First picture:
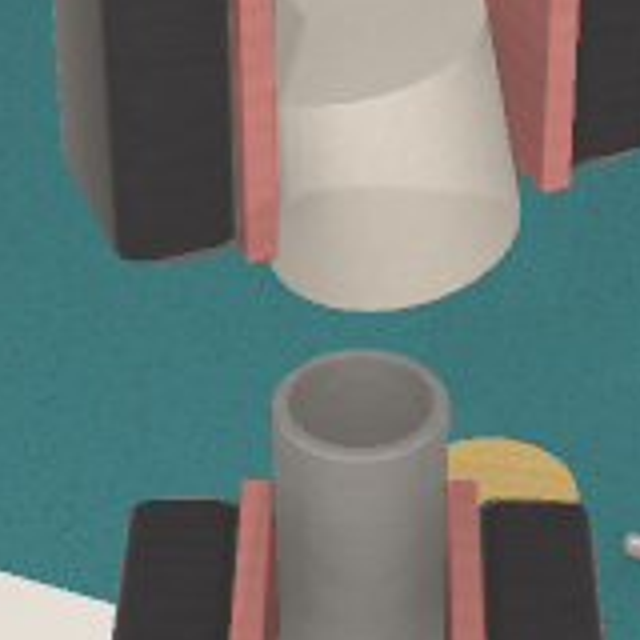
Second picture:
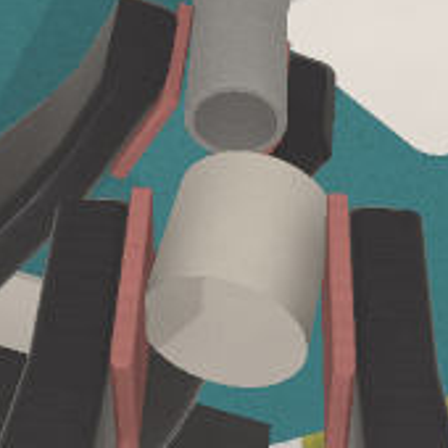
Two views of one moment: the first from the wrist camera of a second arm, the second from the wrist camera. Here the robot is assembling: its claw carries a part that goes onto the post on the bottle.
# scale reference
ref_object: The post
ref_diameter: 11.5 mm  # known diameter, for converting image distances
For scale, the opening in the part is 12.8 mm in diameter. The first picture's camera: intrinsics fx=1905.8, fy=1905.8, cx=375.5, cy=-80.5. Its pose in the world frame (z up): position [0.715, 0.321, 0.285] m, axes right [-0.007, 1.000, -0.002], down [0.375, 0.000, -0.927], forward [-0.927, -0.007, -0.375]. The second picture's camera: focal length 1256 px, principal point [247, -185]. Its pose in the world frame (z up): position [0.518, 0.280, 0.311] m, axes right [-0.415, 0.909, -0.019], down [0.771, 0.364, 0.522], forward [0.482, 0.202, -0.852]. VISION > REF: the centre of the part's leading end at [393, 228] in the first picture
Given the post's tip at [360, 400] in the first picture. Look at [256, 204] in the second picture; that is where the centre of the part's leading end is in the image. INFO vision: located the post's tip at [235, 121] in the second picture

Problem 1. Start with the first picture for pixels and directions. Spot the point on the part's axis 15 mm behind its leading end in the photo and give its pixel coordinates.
[351, 28]
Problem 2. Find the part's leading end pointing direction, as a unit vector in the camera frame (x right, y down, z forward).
[0.17, 0.87, 0.47]
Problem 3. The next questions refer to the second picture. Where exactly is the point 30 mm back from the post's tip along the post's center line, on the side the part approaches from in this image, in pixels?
[223, 368]
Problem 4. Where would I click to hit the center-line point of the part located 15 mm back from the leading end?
[222, 332]
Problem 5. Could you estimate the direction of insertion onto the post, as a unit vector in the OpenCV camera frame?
[0.03, -0.54, 0.84]
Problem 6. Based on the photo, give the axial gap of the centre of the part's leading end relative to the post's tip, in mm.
11.9 mm
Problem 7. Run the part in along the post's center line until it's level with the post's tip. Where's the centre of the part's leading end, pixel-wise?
[259, 118]
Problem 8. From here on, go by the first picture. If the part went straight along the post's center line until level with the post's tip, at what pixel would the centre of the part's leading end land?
[393, 384]
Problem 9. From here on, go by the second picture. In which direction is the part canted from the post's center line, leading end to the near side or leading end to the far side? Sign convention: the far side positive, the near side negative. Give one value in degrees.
-0.9
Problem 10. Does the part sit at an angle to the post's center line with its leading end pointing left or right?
right
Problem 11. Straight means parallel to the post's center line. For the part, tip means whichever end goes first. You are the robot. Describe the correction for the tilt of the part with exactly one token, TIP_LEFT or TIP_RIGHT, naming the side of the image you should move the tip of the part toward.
TIP_LEFT
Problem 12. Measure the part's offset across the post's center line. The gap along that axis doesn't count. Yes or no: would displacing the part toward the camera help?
No
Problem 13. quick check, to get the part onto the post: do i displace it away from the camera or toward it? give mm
away from the camera, 0.7 mm
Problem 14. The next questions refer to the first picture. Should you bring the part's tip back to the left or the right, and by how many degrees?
The left, 9.8°
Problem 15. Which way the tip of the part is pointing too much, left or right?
It points too much to the right.
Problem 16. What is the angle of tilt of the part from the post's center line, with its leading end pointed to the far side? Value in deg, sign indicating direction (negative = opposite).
5.1
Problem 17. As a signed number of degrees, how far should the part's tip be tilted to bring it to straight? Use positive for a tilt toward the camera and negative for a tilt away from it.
+5.1°
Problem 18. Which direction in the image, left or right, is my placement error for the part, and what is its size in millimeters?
Right, 2.1 mm
